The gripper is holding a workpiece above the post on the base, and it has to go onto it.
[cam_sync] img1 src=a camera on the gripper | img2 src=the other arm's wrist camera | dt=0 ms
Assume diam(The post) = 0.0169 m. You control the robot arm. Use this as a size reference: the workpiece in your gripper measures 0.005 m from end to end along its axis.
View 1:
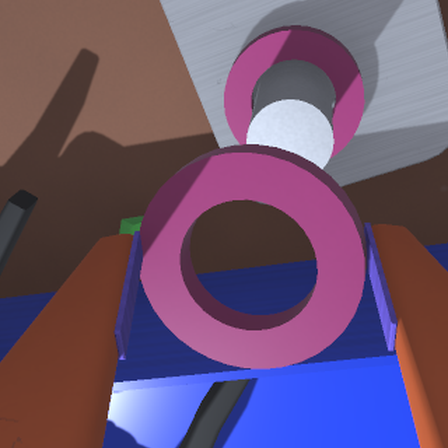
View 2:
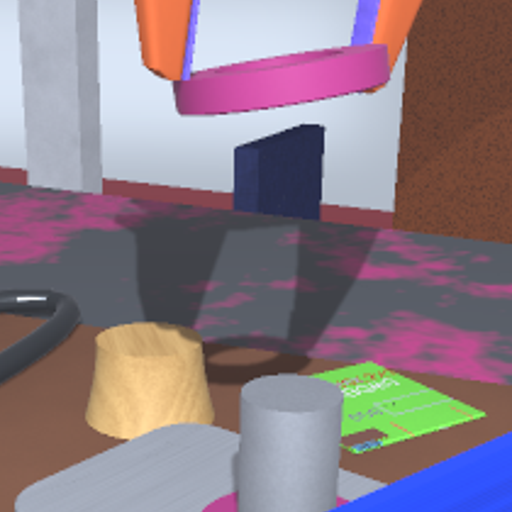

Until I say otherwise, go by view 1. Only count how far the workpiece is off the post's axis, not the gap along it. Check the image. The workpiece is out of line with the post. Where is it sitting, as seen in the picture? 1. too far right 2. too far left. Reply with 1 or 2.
2
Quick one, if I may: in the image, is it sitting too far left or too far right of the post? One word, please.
left
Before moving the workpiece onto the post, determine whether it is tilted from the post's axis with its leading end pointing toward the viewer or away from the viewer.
away
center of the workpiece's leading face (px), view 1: (254, 254)
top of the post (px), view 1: (289, 142)
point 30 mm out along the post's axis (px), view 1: (283, 208)
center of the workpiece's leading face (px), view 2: (283, 96)
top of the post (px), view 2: (292, 392)
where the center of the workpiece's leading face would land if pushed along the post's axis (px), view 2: (272, 395)
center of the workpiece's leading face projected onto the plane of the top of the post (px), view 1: (272, 138)
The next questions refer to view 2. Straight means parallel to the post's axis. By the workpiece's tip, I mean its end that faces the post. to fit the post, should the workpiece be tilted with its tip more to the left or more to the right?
left
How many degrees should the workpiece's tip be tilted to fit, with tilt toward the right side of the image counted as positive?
-10°
